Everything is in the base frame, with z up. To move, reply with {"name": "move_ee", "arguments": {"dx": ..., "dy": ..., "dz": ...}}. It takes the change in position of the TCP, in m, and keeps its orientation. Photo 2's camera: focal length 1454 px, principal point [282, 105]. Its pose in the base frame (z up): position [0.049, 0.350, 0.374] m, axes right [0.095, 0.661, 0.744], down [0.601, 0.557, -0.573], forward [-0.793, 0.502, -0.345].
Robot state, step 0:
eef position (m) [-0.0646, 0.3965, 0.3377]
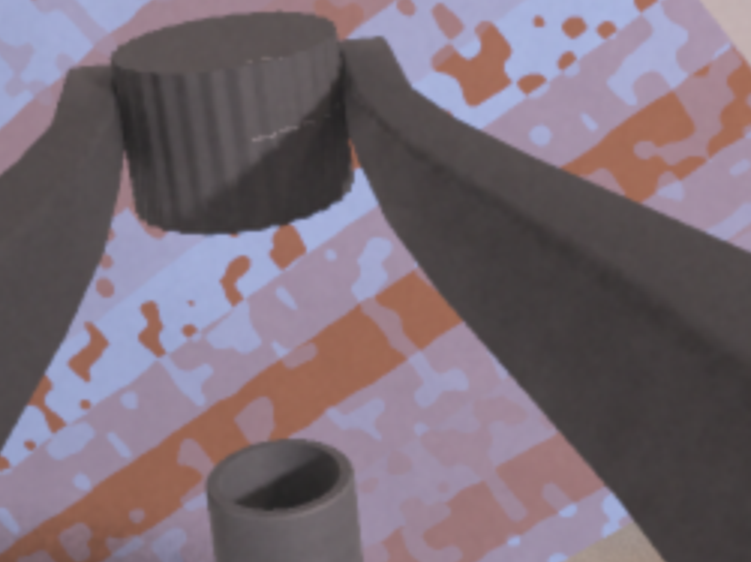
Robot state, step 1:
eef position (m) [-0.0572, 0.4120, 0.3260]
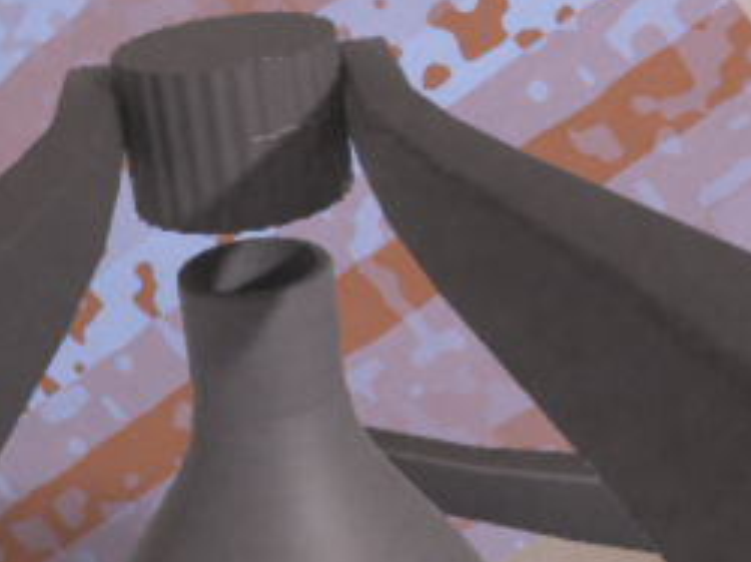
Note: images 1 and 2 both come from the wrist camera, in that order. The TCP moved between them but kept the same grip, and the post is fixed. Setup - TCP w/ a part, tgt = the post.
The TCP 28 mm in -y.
{"name": "move_ee", "arguments": {"dx": 0.0000, "dy": -0.0280, "dz": 0.0000}}
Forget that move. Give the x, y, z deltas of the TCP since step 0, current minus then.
[0.0074, 0.0155, -0.0117]
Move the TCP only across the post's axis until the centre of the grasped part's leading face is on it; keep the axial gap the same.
{"name": "move_ee", "arguments": {"dx": 0.0018, "dy": -0.0005, "dz": 0.0005}}
